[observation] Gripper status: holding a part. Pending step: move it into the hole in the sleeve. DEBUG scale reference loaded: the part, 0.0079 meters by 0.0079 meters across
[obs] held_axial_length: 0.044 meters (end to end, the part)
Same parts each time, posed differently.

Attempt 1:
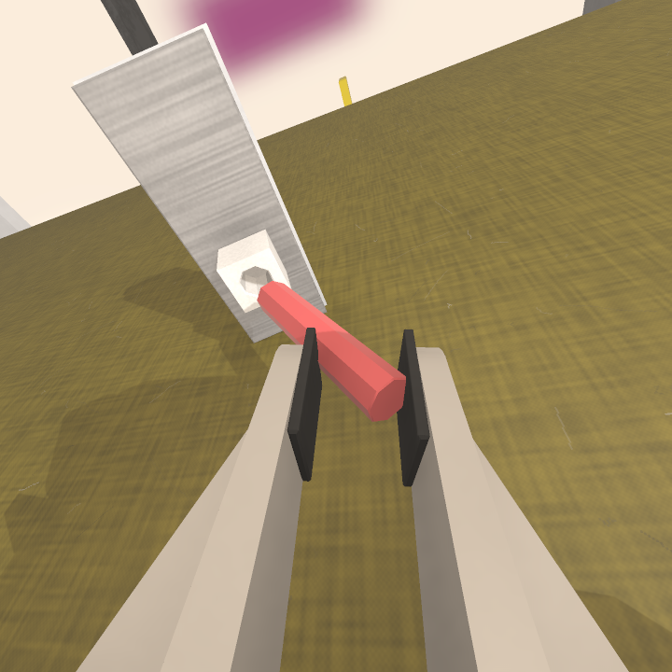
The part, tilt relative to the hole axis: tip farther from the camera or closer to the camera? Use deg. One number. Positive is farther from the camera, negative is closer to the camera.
6.4
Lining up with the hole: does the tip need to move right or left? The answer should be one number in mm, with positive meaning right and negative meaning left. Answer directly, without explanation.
-3.6
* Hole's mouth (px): (256,282)
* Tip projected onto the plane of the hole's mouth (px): (269,276)
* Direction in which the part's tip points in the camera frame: [-0.55, -0.45, 0.70]
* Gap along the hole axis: 10.6 mm

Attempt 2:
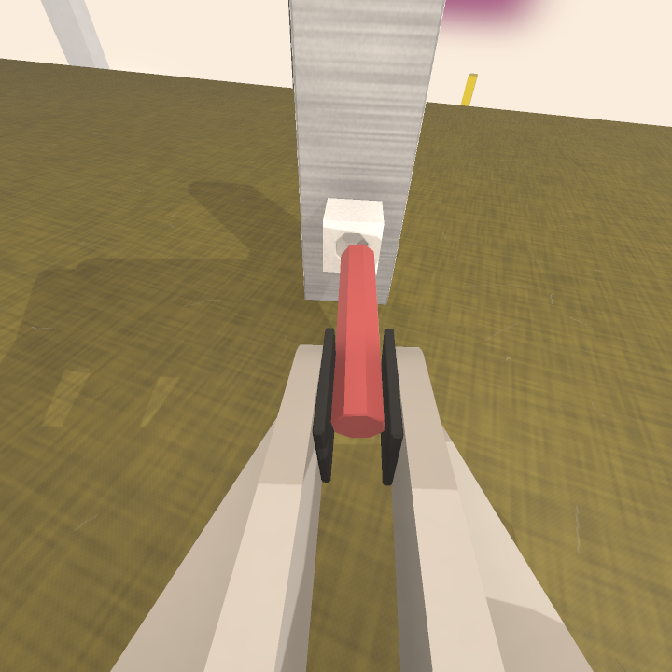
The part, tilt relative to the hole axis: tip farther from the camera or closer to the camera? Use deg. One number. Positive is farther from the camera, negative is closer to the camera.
-3.5
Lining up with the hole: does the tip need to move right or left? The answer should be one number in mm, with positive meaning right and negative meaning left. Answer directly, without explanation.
-1.8
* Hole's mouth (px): (351,249)
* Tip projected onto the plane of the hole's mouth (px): (358,244)
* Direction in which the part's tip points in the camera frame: [0.05, -0.75, 0.66]
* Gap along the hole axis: 6.8 mm

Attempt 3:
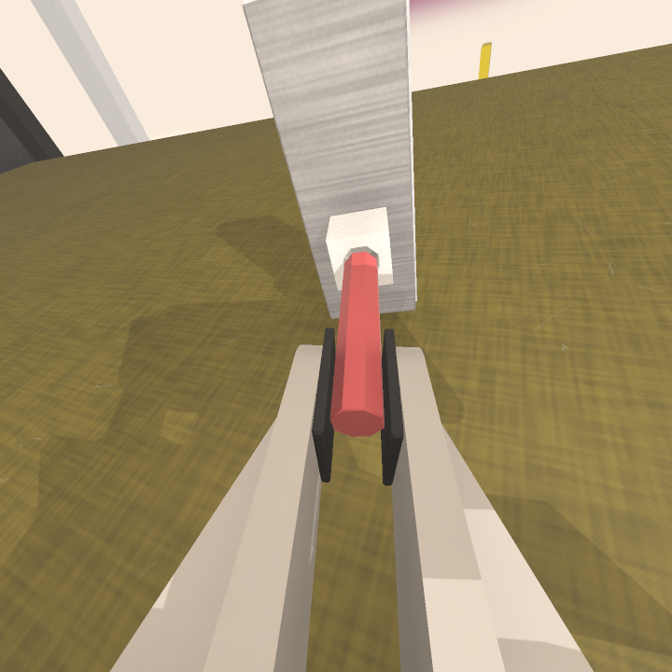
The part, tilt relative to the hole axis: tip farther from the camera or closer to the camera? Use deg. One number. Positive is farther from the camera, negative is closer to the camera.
0.2
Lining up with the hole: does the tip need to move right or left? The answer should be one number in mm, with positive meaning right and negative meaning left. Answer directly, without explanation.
0.0
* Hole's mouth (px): (361,263)
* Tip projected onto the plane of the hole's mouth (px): (361,263)
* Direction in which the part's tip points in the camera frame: [0.07, -0.70, 0.71]
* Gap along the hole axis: 1.3 mm

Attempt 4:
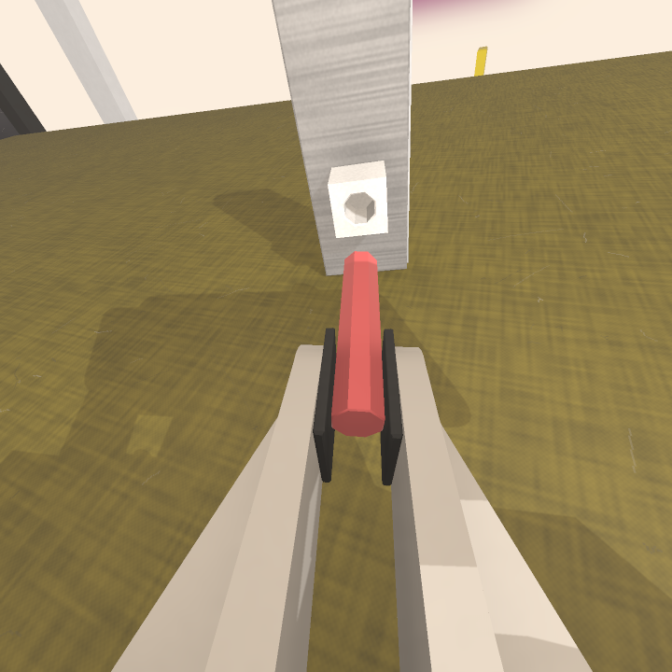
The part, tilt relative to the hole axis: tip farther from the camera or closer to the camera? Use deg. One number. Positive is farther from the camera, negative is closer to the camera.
0.0
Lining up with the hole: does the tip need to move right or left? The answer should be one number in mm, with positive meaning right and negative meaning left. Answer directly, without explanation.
-0.6
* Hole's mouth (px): (359,209)
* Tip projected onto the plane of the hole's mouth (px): (360,232)
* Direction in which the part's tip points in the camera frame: [0.07, -0.71, 0.70]
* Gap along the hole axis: 17.0 mm

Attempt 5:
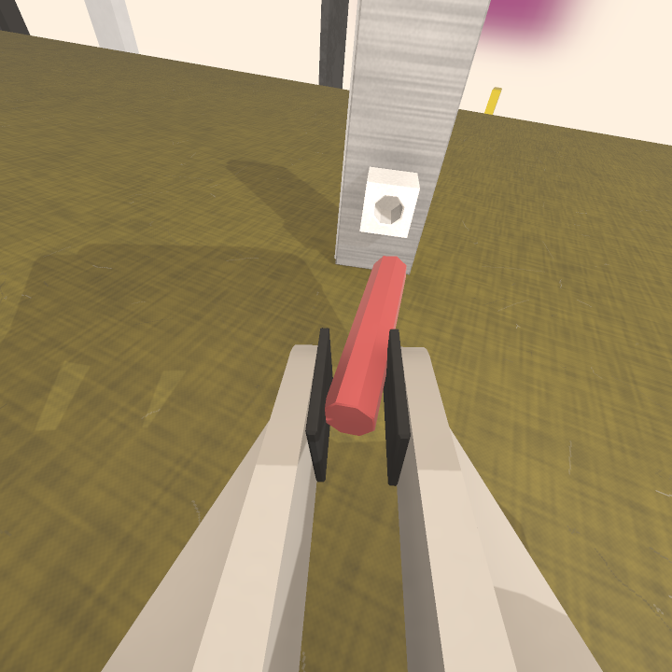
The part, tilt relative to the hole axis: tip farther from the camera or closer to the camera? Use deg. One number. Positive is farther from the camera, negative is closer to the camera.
1.8
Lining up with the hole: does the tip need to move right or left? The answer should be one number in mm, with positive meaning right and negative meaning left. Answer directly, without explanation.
-0.9
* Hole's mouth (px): (388,211)
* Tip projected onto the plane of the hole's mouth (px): (390,223)
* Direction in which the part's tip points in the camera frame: [0.26, -0.67, 0.70]
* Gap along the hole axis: 25.9 mm

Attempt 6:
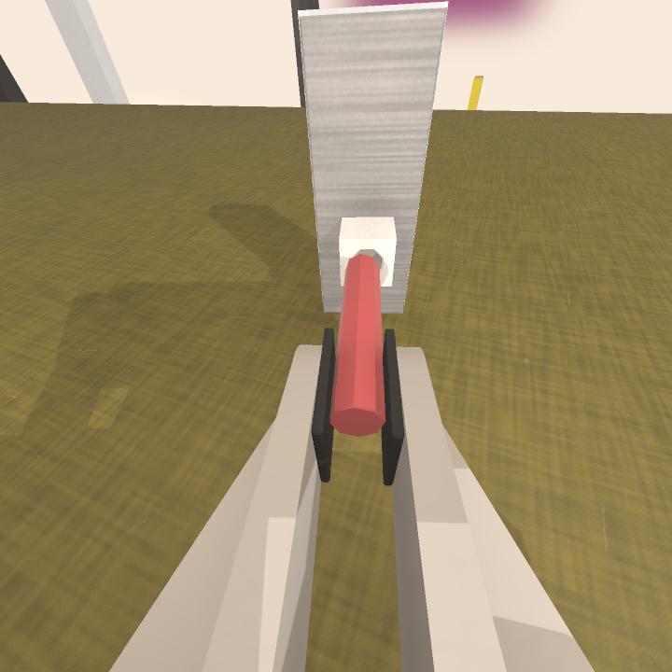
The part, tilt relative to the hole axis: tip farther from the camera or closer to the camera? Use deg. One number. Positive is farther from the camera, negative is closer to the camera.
0.9
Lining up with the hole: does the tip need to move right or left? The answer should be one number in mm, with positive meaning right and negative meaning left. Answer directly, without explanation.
1.1
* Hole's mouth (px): (366,264)
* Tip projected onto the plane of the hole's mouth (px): (362,251)
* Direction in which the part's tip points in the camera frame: [0.08, -0.68, 0.72]
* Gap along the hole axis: 8.6 mm

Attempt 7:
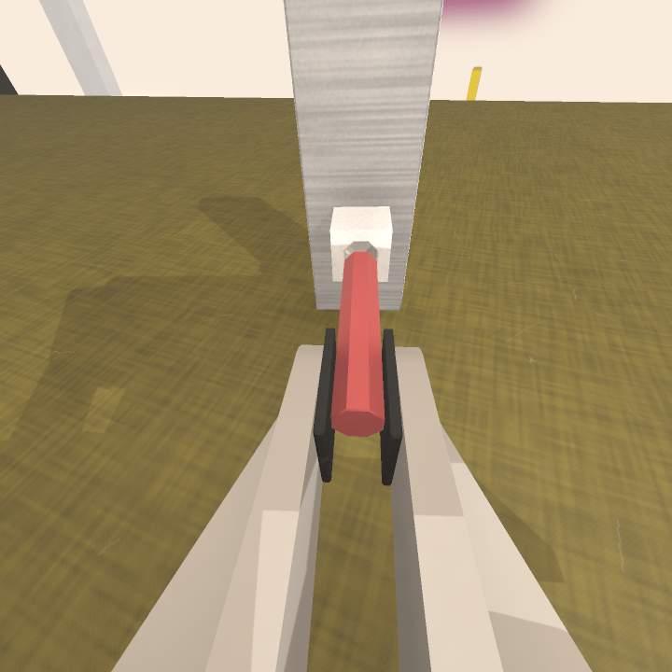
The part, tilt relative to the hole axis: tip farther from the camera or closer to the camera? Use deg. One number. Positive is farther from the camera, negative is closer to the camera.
0.0
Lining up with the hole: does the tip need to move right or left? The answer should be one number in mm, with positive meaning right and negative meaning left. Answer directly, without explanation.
0.0
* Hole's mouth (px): (360,257)
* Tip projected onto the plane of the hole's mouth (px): (360,257)
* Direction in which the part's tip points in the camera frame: [0.07, -0.71, 0.71]
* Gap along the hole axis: 3.8 mm
